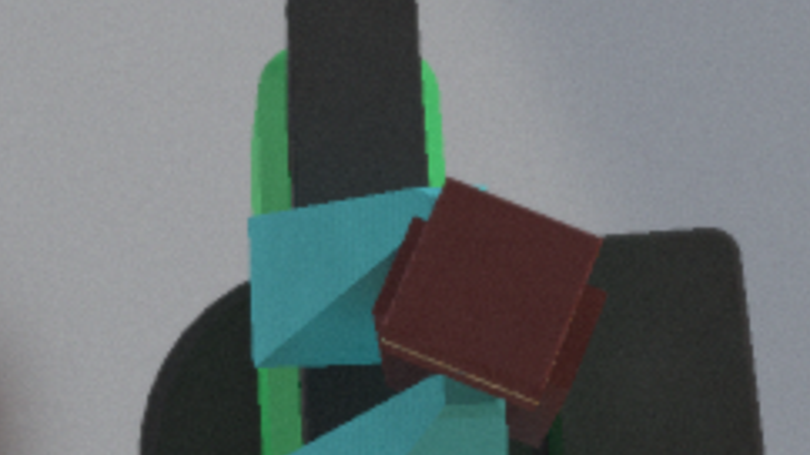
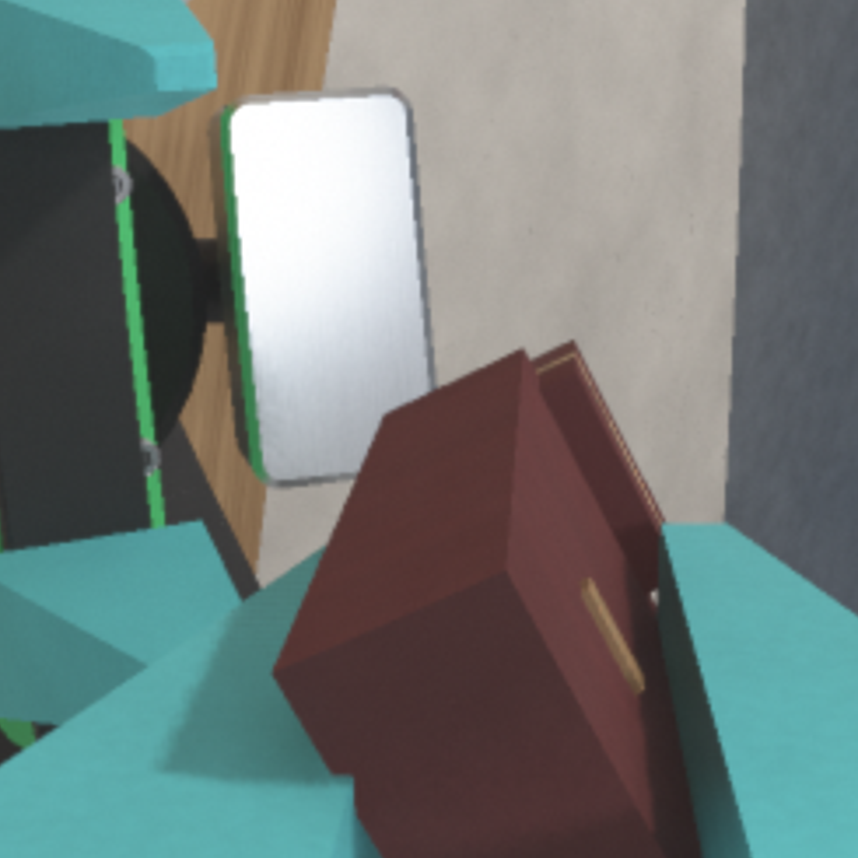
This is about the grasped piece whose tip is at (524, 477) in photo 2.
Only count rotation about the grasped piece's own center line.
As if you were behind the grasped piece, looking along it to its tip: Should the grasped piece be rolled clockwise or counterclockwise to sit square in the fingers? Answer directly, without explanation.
Clockwise
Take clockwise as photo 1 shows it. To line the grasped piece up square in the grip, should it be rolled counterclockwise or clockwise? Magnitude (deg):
27° counterclockwise
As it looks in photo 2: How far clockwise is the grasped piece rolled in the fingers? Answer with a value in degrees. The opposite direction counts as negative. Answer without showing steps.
-27
